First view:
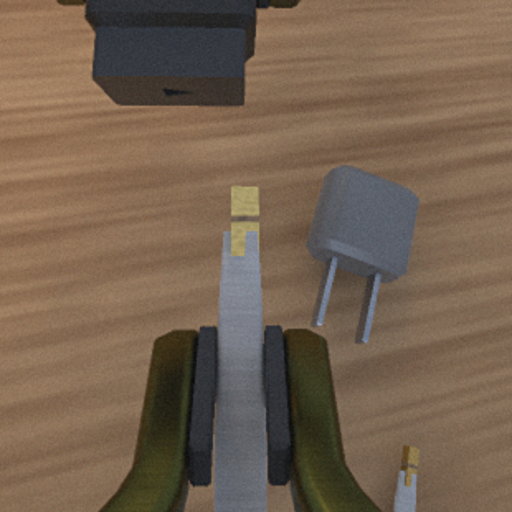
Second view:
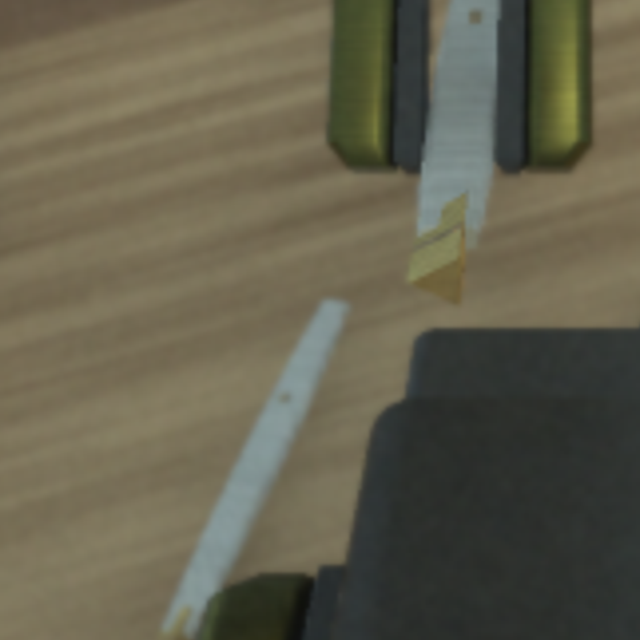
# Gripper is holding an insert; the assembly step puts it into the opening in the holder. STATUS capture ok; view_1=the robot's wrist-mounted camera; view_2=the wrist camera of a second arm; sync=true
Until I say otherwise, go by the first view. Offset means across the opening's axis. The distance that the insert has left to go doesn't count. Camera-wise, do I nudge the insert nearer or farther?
farther

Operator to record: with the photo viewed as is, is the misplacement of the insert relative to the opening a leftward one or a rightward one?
Rightward
